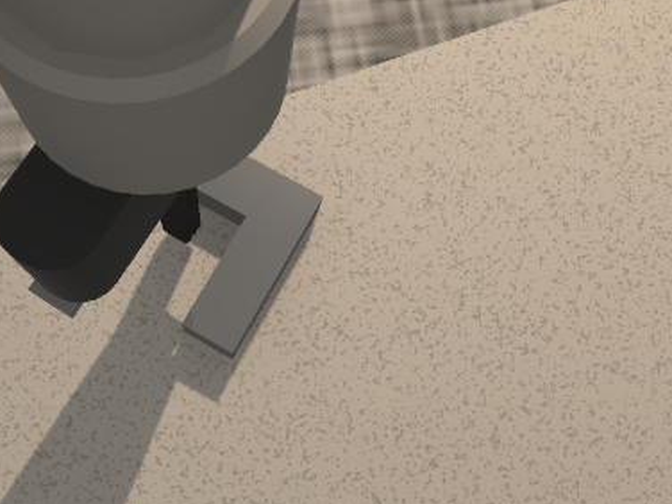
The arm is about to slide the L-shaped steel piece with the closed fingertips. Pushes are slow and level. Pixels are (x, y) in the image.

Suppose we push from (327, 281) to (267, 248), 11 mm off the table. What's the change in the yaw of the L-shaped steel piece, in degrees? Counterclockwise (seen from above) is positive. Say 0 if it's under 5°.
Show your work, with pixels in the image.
In the image, it goes mostly left.
The center of mass is at (246, 240).
The push's line passes through the center of mass.
Pushing left, through the center of mass, slides it with almost no turn.
Answer: 0
